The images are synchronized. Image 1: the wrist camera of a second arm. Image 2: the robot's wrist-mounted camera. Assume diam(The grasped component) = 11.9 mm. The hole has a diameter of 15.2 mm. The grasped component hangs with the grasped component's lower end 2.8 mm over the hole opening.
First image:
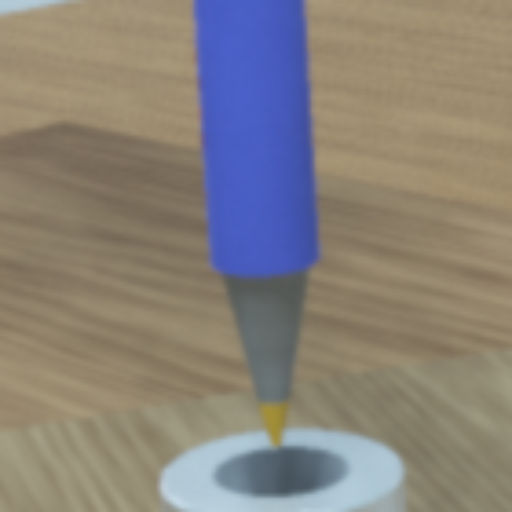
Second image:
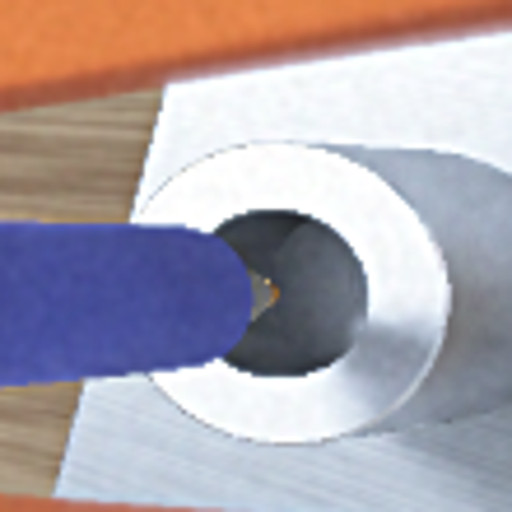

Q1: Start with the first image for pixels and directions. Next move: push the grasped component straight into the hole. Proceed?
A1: Yes. It's lined up and straight, so push it straight in.
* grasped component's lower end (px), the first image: [276, 444]
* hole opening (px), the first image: [281, 471]
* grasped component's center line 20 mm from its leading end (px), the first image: [265, 268]
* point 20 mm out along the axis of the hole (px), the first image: [271, 294]
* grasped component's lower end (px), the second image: [272, 293]
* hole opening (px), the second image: [273, 293]
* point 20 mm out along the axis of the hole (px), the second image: [181, 297]
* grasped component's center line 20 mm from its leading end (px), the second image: [178, 296]
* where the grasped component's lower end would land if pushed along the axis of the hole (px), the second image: [284, 292]
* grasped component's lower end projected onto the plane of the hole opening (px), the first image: [277, 468]
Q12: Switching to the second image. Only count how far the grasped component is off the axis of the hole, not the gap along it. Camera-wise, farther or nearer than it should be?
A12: Nearer
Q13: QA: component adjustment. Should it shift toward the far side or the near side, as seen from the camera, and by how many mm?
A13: Far side, 0.9 mm
